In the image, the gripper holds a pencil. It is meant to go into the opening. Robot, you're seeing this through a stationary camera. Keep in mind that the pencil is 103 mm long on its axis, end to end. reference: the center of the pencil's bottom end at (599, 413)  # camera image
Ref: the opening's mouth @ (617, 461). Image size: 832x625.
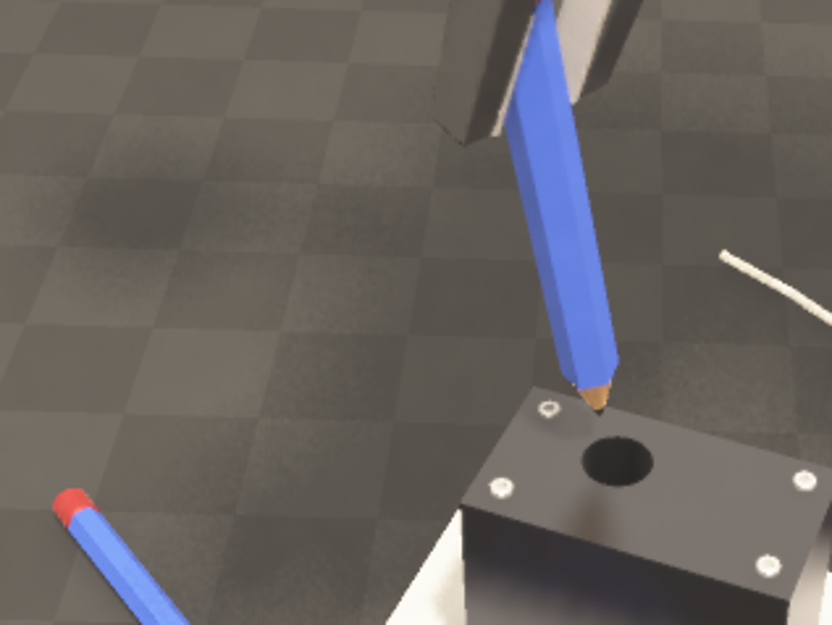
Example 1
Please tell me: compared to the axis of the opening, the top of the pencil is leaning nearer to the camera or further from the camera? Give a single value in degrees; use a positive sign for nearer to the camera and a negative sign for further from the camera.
10.5

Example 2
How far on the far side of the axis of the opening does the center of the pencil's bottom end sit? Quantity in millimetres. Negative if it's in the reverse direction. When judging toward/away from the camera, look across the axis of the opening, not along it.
2.6

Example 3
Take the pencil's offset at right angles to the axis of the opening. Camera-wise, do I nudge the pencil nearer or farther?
nearer

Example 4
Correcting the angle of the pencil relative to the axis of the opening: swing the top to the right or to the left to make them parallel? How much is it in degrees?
Right, 7.9°

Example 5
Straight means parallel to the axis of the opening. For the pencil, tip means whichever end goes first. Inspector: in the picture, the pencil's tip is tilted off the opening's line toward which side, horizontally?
Right

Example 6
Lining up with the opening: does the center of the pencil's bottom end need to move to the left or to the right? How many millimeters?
Right, 3.3 mm
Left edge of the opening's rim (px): (581, 460)
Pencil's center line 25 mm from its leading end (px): (580, 322)
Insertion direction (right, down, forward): [-0.03, 0.74, 0.67]
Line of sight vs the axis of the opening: 45.8°
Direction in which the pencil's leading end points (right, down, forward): [0.11, 0.60, 0.79]
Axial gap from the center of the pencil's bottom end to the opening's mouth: 8.9 mm
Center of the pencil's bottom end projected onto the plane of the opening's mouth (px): (598, 450)
